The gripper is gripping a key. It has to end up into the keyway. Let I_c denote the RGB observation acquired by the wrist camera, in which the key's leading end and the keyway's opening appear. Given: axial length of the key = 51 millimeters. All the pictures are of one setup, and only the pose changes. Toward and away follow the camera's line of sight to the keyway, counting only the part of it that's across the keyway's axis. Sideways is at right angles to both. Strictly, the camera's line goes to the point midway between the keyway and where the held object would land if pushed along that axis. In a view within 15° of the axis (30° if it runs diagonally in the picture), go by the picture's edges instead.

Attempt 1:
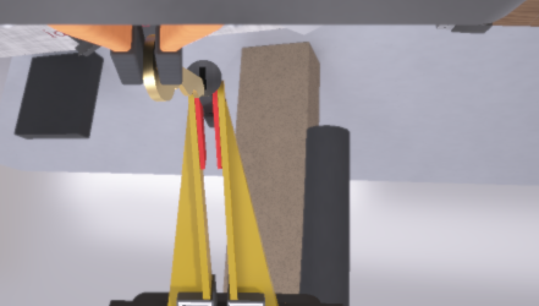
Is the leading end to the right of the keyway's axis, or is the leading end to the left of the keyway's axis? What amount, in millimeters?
Left, 2.1 mm
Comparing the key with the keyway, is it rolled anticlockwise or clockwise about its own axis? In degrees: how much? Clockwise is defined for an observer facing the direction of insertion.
0°
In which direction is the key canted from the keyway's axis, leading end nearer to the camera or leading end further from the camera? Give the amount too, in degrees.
Further, 2°
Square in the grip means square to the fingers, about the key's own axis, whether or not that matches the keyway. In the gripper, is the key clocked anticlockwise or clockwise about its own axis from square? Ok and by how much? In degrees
Anticlockwise, 1°

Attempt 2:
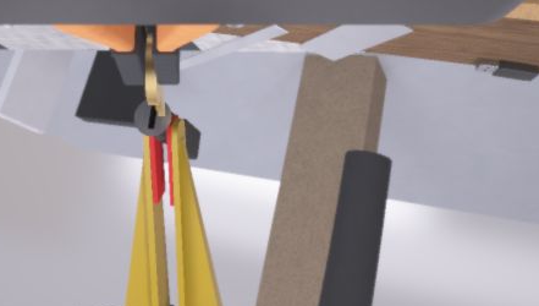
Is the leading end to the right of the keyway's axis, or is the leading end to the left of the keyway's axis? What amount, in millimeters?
Right, 4.5 mm
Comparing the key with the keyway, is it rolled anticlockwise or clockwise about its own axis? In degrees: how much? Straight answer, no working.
Anticlockwise, 8°
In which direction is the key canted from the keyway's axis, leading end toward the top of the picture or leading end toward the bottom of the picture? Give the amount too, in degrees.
Down, 3°
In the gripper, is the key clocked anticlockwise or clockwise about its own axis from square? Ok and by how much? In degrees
0°

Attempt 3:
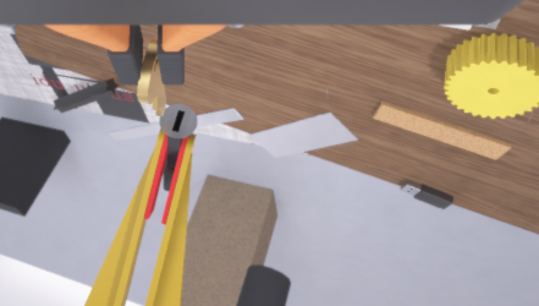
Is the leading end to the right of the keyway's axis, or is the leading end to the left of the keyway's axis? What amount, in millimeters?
Left, 6.2 mm
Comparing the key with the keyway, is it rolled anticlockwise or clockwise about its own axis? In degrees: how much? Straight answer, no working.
Anticlockwise, 1°
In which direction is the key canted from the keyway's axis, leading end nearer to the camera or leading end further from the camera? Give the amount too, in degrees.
Further, 11°
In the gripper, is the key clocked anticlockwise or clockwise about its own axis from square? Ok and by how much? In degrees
Clockwise, 14°

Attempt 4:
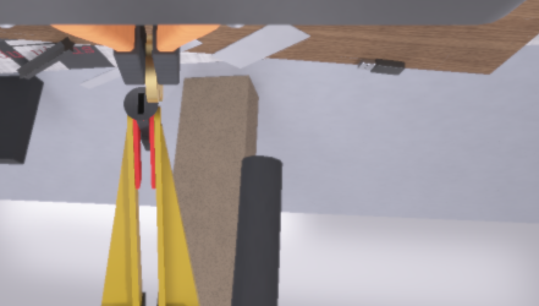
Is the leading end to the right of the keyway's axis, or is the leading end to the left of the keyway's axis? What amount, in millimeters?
Right, 7.9 mm
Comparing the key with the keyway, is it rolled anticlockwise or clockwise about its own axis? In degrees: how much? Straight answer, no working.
0°
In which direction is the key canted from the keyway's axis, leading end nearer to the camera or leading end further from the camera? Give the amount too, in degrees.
Further, 7°
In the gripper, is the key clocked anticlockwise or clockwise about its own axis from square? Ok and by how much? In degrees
0°

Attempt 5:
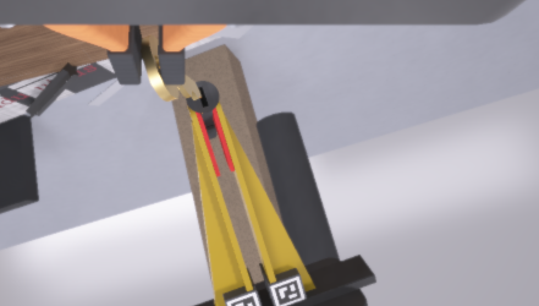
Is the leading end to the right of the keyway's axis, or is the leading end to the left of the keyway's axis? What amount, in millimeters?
Left, 0.7 mm
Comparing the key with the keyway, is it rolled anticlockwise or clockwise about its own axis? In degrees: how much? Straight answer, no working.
Clockwise, 1°
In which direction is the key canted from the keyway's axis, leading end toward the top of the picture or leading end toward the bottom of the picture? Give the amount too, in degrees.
Up, 5°
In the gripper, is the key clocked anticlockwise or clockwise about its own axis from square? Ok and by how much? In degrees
Anticlockwise, 18°

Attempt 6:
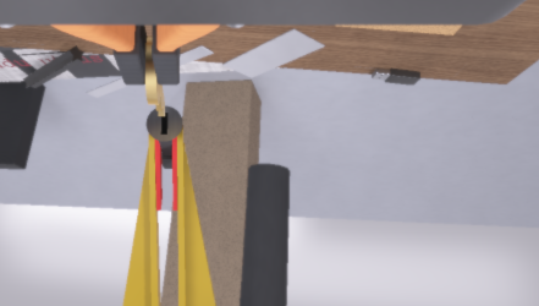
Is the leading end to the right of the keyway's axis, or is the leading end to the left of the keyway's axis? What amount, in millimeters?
0.0 mm
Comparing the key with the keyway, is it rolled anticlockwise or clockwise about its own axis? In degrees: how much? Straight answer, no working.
0°
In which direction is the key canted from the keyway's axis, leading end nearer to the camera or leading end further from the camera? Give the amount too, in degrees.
0°
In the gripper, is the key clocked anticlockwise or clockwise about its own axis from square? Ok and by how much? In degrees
0°

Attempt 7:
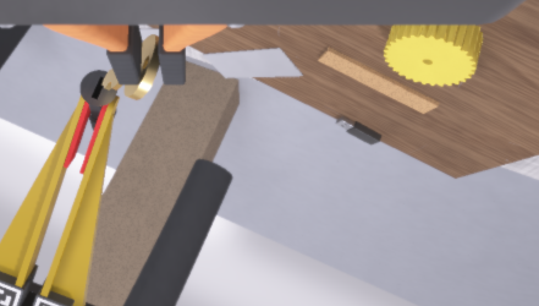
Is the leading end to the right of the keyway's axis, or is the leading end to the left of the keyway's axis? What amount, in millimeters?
Right, 2.8 mm
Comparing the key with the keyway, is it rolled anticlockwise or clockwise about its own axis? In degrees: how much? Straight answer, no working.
Anticlockwise, 4°
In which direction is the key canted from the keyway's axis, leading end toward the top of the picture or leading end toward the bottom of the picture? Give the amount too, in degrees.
Up, 8°
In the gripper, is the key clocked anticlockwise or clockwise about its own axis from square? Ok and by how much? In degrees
Clockwise, 19°

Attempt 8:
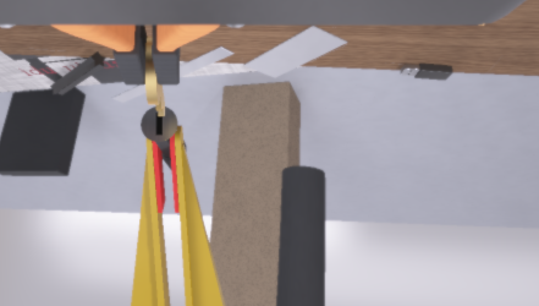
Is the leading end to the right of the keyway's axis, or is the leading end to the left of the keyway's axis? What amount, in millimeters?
Right, 2.9 mm
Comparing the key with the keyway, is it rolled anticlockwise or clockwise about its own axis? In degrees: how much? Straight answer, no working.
0°
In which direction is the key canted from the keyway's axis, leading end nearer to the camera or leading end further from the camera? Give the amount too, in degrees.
Further, 3°
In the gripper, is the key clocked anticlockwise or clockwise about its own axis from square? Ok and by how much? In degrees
0°
